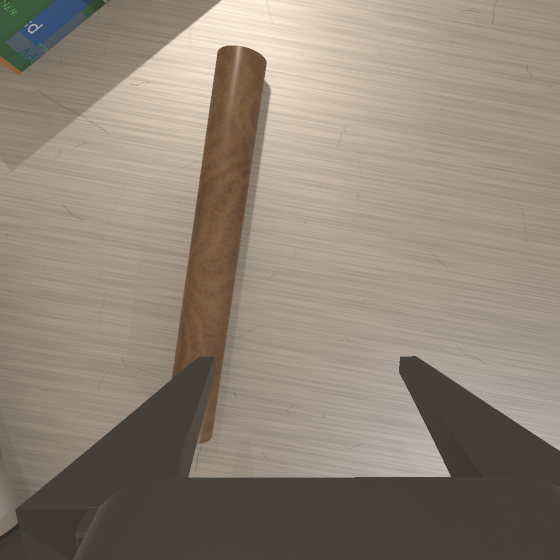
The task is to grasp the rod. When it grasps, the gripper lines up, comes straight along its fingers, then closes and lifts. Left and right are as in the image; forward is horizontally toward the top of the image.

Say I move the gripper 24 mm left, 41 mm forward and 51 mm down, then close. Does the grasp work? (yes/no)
yes

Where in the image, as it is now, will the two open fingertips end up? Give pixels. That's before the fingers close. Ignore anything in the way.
(179, 249) and (316, 249)

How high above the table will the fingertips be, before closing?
12 mm
